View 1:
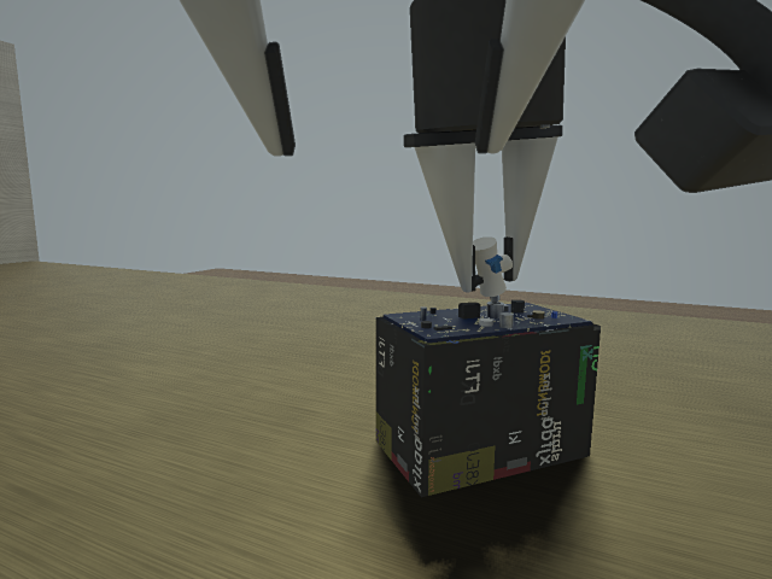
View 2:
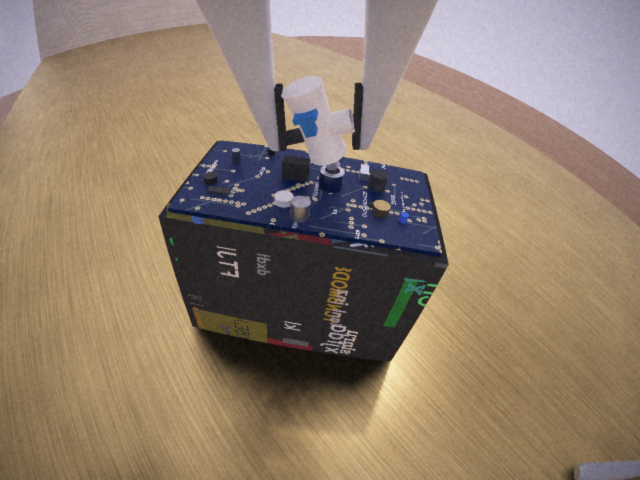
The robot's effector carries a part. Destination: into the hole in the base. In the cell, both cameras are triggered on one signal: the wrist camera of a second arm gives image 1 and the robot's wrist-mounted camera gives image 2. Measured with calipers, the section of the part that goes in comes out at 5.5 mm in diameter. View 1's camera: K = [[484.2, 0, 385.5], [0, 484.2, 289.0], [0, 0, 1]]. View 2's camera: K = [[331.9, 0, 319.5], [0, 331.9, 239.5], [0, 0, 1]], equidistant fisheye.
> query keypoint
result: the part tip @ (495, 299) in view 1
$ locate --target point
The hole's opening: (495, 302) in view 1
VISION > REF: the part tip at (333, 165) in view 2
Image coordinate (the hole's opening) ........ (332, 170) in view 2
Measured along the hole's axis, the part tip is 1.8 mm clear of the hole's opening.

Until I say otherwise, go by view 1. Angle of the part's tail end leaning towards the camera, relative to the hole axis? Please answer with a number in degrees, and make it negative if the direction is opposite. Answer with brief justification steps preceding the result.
If it were straight, the part would be seen about 79° from end-on
It's seen about 57° from end-on
Its tail end leans 79 - 57 = 22° nearer to the camera, so its leading end points further from the camera
So: 22

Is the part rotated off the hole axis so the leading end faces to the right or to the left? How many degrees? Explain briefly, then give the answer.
Leading end at (495, 299)
30 mm back along its center line: (485, 253)
If it were straight, that would be at (497, 246)
The difference has a component of 12.3 px to the left
At about 1.89 px/mm, that's 12.3 / 1.89 = 6.5 mm
Its tail end leans asin(6.5 / 30) = 13° that way, so its leading end points to the right
So: 13 degrees right
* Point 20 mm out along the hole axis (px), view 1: (497, 267)
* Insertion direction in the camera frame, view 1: [-0.01, 0.99, 0.17]
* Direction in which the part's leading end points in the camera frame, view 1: [0.29, 0.83, 0.47]
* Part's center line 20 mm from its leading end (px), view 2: (316, 124)
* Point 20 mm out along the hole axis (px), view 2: (339, 123)
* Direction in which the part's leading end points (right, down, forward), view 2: [0.31, 0.59, 0.74]
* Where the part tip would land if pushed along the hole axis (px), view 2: (332, 169)
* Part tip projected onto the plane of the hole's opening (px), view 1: (495, 302)
